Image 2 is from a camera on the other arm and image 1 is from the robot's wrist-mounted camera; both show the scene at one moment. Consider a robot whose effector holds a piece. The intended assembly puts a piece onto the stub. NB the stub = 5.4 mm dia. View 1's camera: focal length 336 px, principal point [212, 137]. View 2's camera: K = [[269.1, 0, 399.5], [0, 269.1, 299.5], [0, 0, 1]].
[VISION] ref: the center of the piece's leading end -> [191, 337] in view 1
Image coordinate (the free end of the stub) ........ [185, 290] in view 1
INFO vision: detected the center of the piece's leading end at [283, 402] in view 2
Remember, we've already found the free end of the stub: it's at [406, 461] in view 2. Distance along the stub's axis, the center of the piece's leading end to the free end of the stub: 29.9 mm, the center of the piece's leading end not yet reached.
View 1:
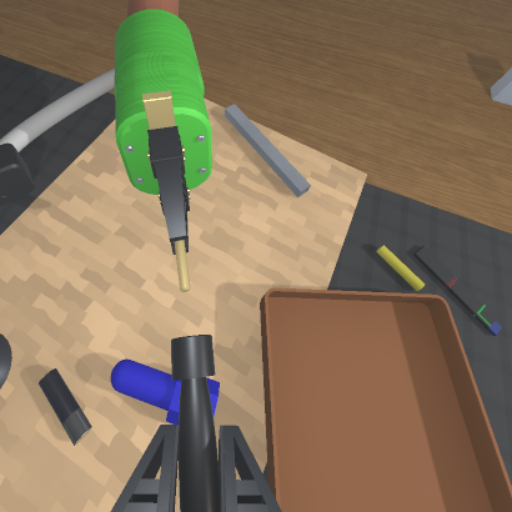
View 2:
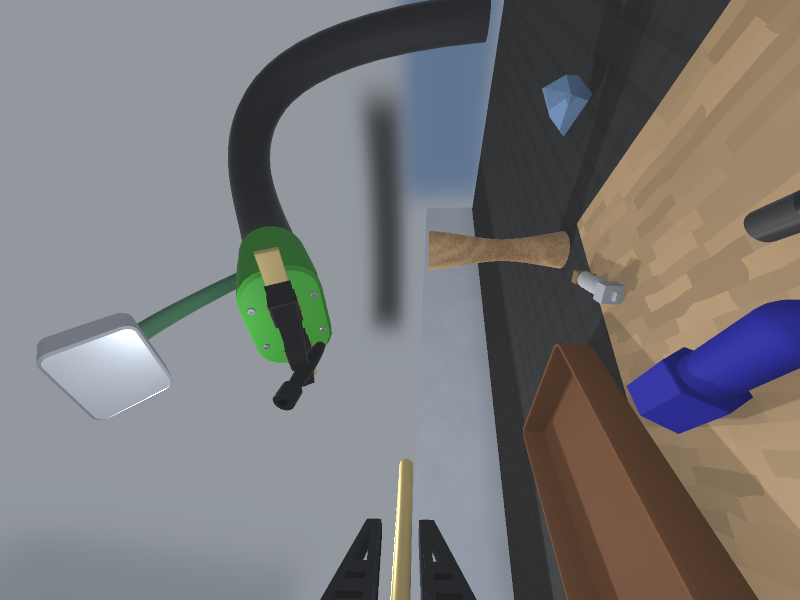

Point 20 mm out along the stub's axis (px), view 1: [191, 336]
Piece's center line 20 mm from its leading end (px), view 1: [196, 426]
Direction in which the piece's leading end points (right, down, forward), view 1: [-0.10, -0.82, 0.56]
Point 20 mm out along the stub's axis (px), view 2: [408, 422]
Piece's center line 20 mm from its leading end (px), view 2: [300, 375]
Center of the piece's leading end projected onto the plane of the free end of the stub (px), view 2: [250, 455]
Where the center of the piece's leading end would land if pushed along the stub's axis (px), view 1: [179, 239]

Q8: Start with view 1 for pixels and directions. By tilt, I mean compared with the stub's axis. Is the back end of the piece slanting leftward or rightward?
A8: It slants leftward.

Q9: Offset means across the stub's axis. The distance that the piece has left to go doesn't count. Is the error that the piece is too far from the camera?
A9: No

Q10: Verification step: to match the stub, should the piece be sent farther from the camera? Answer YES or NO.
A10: YES

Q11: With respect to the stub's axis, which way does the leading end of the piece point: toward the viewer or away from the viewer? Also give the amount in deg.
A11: 4 deg toward

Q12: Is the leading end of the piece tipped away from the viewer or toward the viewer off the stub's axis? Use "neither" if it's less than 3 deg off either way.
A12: Toward

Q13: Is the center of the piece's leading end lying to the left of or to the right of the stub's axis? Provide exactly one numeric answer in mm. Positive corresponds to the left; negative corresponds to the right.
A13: 0.0

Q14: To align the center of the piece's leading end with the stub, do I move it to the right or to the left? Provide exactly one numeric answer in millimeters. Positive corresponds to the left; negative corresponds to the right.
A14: 0.0
